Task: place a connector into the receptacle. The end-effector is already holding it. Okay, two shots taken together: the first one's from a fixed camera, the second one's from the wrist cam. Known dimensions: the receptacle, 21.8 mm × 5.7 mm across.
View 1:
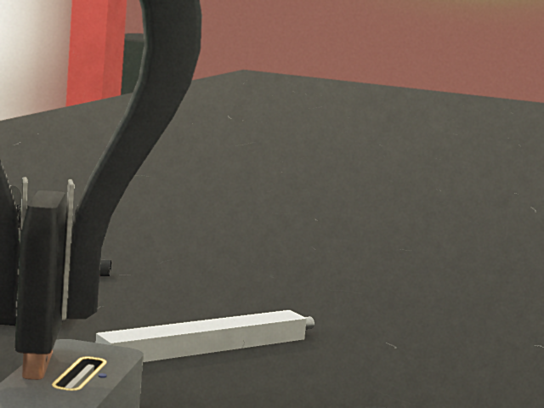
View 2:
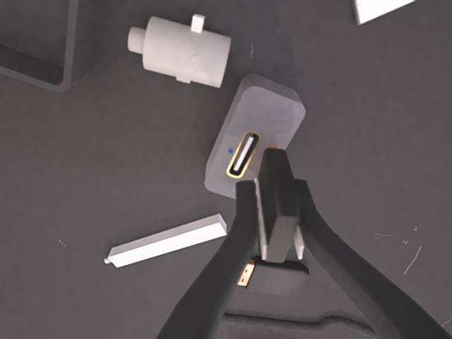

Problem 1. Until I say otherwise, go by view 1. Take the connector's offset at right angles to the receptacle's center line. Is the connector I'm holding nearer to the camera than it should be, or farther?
It's farther than it should be.
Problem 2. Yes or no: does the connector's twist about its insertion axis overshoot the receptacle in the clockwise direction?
No
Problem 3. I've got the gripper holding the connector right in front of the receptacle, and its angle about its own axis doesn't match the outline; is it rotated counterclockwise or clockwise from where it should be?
It's rotated 14.2° counterclockwise from where it should be.
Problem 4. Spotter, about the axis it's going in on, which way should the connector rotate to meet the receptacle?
Clockwise
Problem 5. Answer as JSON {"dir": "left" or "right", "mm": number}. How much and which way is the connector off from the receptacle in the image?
{"dir": "left", "mm": 10.3}
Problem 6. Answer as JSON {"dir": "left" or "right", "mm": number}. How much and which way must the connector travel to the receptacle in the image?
{"dir": "right", "mm": 10.3}
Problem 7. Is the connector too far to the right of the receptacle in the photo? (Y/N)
N
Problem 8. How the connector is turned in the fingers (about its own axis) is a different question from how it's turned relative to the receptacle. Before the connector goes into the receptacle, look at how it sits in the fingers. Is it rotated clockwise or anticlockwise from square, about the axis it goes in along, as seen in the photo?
It's rotated clockwise from square.
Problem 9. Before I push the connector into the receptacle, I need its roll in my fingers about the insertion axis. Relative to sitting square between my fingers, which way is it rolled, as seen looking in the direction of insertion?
Clockwise
